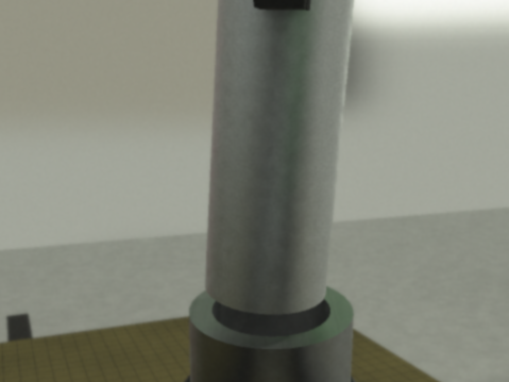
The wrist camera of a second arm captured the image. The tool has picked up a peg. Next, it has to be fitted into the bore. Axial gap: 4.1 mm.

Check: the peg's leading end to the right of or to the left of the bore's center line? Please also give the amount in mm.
left, 1 mm
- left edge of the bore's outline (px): (212, 307)
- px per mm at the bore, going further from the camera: 3.5
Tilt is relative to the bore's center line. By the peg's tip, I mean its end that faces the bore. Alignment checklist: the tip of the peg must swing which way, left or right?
right
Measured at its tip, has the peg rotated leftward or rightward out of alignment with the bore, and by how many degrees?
Leftward, 3°
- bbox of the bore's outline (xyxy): [212, 284, 330, 336]
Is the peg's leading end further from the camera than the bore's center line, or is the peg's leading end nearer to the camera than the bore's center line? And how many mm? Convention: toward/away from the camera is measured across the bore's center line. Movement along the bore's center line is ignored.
nearer, 3 mm
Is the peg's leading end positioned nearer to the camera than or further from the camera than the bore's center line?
nearer
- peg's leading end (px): (265, 286)
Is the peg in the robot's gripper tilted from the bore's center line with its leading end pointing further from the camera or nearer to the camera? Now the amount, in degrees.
further, 1 deg
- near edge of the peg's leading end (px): (264, 314)
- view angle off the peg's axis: 66 deg
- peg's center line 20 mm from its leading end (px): (277, 120)
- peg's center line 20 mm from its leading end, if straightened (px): (267, 119)
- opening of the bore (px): (271, 308)
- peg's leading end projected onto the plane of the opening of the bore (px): (265, 318)
